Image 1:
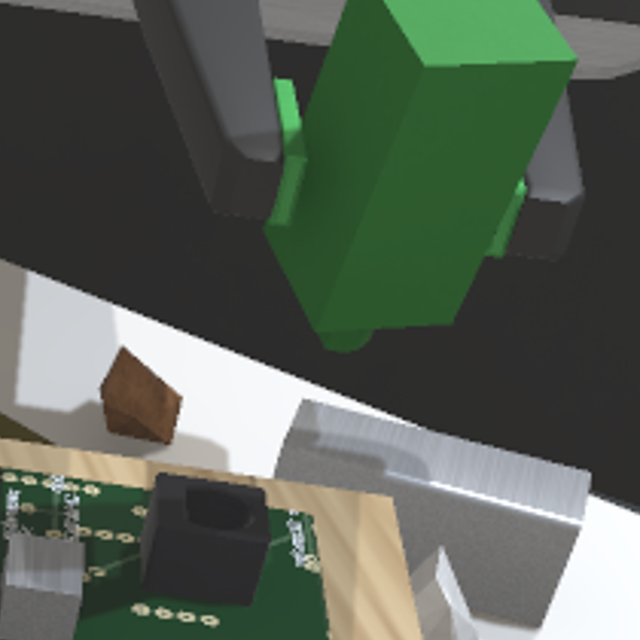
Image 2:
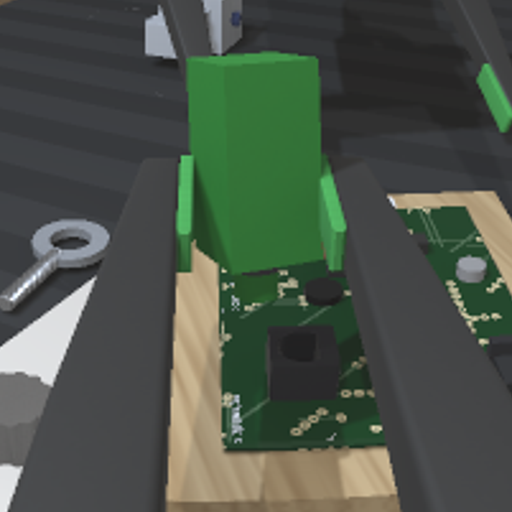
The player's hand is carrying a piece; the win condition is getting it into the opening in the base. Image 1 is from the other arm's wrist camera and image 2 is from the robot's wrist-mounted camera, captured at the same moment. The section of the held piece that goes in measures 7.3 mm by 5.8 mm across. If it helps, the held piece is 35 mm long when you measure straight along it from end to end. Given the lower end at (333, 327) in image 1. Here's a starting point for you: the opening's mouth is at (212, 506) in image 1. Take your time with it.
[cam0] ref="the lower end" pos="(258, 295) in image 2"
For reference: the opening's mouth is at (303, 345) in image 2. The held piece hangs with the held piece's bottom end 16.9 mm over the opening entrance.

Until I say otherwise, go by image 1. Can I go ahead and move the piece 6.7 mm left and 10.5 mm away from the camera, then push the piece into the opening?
No. That move goes the wrong way. Swing the piece's rear end 5° left and 14° away from the camera, pivoting on its lower end. Twist it 20° clockwise, as seen from its rear end. Move the piece 6.7 mm left and 10.5 mm towards the camera. Then guide it straight in.
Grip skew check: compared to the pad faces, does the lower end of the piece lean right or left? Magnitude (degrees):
2° left
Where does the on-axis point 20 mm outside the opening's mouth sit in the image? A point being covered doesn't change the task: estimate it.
(261, 326)
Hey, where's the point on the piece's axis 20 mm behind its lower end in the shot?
(404, 160)
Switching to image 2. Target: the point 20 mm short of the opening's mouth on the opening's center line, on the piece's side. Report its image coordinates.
(309, 244)
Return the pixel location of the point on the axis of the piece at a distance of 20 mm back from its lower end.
(254, 164)
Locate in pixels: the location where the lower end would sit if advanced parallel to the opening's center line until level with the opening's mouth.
(254, 381)
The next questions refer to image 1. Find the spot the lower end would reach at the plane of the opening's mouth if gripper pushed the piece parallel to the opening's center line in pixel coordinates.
(290, 475)
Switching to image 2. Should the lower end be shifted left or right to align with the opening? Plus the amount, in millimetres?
7.5 mm right
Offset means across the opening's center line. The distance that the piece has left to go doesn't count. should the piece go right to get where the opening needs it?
yes
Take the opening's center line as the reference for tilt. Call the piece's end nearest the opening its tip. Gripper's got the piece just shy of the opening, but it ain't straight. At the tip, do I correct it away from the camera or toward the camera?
Away
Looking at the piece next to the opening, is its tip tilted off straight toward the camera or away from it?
Its tip is tilted off toward the camera.
